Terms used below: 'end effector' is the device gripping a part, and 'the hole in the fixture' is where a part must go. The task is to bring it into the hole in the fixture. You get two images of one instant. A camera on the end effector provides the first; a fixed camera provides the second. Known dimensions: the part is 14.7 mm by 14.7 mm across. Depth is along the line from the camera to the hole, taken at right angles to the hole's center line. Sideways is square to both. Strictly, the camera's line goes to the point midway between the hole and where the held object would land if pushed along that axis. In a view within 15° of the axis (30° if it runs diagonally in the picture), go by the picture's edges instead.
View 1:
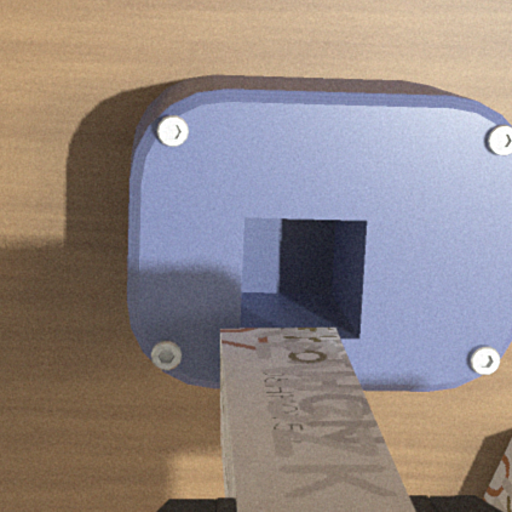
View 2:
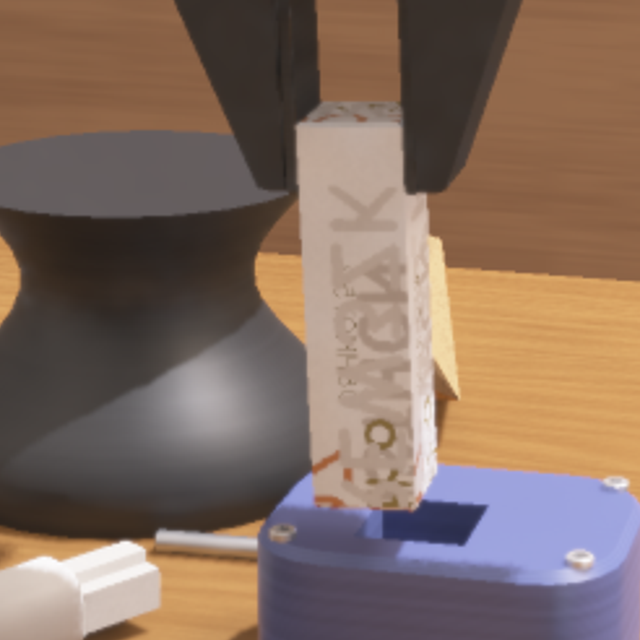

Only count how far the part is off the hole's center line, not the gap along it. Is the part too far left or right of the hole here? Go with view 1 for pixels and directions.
left

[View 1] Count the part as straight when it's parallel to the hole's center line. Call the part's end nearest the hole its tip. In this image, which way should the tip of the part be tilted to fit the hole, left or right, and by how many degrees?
Left, 2 degrees

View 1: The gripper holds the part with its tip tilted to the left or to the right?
The tip is tilted to the right.

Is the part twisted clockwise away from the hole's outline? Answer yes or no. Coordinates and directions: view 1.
No

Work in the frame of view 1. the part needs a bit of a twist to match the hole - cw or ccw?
cw

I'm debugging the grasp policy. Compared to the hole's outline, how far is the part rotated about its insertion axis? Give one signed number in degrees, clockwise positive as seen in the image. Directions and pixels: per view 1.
-2°

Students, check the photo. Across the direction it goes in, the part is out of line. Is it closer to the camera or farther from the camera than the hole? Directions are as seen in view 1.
Farther

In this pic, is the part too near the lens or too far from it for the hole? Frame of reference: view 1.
Too far

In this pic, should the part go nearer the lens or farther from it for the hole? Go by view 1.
Nearer
